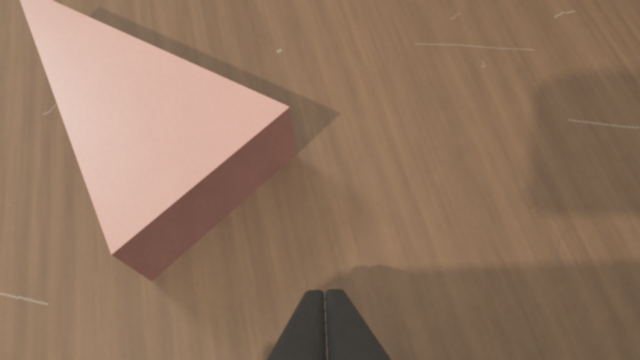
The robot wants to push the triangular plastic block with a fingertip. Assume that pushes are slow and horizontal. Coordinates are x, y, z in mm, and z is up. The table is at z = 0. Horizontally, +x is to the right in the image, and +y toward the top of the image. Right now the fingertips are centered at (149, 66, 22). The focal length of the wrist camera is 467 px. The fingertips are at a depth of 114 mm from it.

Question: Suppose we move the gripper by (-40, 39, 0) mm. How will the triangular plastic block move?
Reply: It slides along with almost no turn.

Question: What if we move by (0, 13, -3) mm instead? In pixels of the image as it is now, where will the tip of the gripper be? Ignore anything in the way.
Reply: (324, 249)

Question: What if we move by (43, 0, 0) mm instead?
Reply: (501, 297)

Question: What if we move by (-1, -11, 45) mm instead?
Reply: (315, 309)

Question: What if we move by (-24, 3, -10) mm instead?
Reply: (235, 292)
